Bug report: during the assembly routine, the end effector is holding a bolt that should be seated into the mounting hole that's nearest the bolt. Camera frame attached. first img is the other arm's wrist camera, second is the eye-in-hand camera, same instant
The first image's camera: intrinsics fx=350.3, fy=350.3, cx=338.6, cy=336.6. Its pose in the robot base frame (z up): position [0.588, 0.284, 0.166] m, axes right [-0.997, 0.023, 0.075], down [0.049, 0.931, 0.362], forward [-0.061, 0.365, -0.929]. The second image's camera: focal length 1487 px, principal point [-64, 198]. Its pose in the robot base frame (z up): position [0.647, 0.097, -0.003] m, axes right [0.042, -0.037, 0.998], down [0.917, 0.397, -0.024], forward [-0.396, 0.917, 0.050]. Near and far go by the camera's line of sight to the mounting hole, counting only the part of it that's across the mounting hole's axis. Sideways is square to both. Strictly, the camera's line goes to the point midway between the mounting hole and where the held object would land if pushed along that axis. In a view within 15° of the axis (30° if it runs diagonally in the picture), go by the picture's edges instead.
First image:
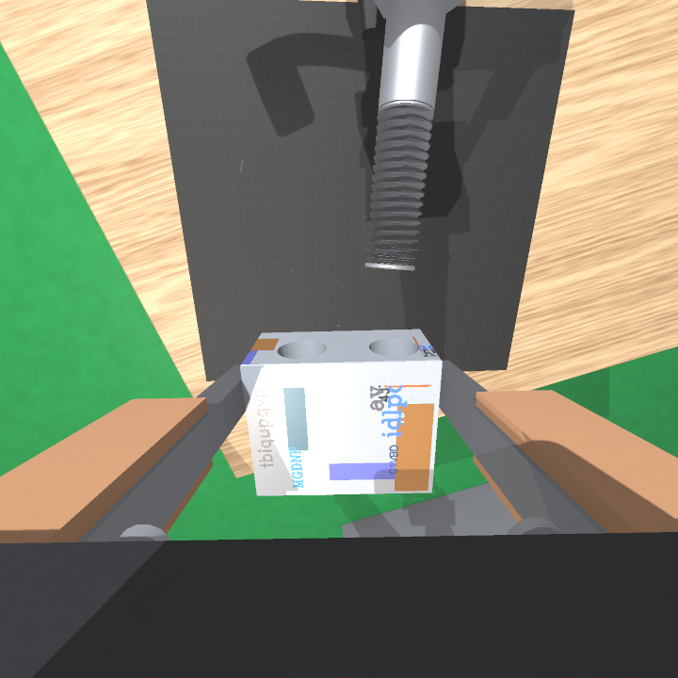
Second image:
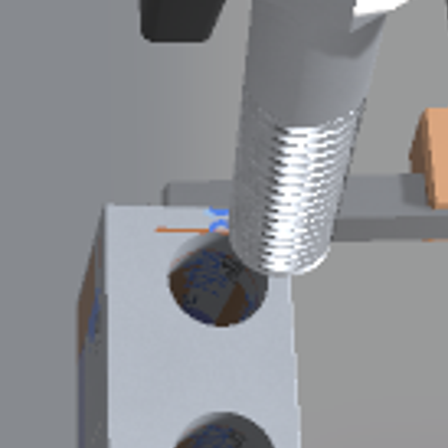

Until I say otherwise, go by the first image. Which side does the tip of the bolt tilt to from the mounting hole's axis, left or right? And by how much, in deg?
5° left
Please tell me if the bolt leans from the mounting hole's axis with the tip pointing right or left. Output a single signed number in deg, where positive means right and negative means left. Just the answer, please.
-5
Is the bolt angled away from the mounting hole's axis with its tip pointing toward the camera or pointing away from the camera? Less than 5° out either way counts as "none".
Toward
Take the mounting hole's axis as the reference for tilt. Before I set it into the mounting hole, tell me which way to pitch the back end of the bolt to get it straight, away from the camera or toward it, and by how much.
Toward the camera by 8°
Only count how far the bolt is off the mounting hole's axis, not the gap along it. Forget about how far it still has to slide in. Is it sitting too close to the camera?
Yes
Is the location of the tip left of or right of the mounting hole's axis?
Left
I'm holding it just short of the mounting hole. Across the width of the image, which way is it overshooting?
To the left.
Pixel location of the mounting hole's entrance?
[393, 347]
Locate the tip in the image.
[389, 268]
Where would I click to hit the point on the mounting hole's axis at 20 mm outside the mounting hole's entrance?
[395, 289]
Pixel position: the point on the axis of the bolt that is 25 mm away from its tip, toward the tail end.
[398, 181]
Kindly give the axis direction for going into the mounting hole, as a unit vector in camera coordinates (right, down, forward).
[0.03, 0.94, 0.33]
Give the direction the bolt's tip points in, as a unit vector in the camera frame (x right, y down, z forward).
[-0.07, 0.97, 0.21]
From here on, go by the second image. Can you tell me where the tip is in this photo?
[279, 233]
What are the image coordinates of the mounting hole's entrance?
[217, 278]
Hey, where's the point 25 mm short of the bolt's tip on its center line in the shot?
[294, 147]
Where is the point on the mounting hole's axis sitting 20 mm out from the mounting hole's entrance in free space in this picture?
[240, 234]
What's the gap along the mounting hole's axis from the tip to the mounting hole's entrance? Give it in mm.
27.5 mm
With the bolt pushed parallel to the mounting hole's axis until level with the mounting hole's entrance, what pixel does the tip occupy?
[244, 294]
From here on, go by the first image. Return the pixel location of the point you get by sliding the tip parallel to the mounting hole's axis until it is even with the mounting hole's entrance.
[387, 352]
